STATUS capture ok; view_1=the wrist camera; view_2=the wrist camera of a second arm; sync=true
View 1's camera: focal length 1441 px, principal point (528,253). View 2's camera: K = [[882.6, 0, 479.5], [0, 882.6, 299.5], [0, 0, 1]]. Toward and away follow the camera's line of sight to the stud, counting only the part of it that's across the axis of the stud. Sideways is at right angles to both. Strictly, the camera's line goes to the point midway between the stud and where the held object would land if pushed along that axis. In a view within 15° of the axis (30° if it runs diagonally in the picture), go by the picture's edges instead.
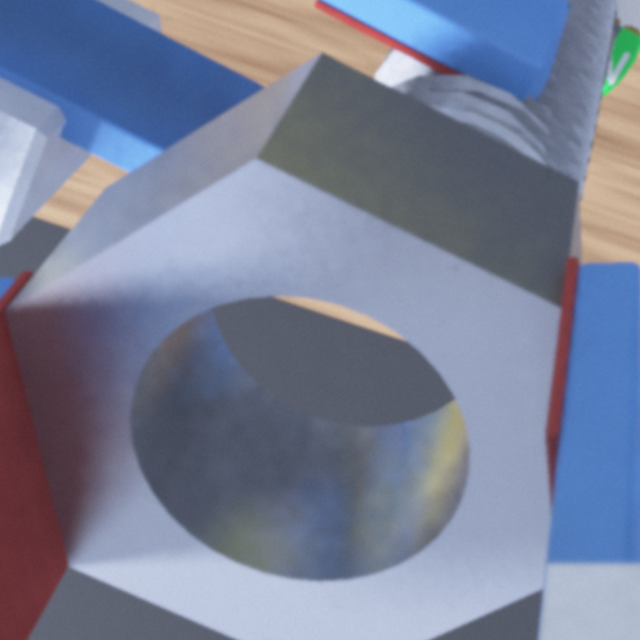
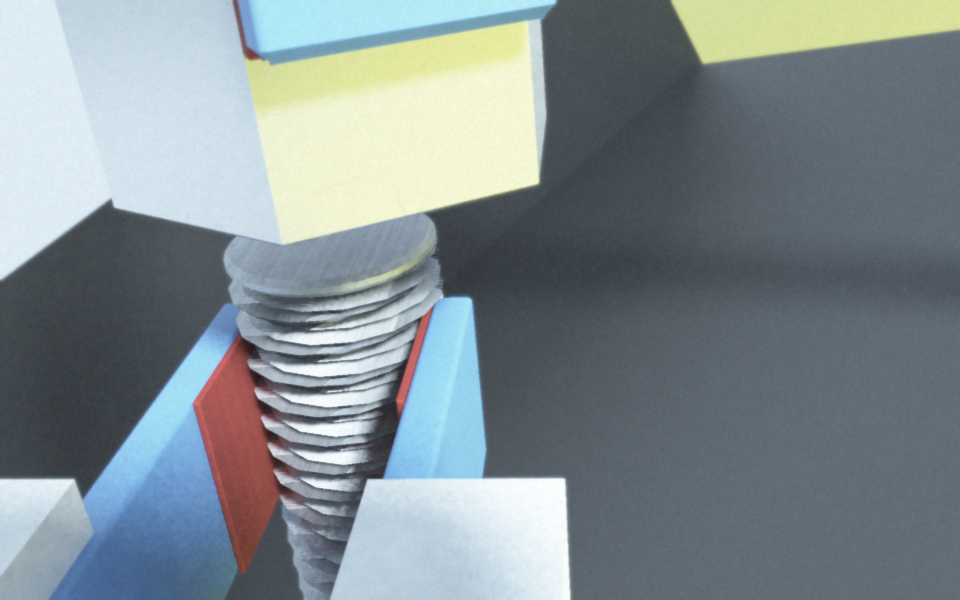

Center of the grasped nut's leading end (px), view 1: (354,304)
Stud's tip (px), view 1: (440,232)
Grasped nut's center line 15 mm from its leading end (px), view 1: (315,404)
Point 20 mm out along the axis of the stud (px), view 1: (394,350)
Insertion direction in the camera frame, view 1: [0.12, -0.46, 0.88]
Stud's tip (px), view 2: (329,235)
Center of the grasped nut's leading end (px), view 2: (349,160)
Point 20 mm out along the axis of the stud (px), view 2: (297,49)
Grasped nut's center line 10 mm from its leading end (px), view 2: (332,58)
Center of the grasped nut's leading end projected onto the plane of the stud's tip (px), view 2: (362,249)
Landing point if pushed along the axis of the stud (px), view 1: (378,250)

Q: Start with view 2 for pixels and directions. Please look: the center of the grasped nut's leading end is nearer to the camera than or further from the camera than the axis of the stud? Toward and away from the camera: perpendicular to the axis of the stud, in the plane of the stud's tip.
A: Nearer

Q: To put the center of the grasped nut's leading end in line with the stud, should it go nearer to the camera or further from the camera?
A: Further

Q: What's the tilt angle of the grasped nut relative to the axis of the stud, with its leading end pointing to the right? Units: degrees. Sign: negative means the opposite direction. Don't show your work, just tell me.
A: 0

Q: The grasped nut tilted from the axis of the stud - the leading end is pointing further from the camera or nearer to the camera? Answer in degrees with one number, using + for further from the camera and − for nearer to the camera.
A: -2

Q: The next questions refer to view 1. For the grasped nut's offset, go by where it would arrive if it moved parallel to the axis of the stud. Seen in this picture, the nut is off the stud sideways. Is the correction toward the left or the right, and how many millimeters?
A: Toward the right, 4 mm

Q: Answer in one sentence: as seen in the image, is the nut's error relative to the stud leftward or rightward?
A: Its error is leftward.
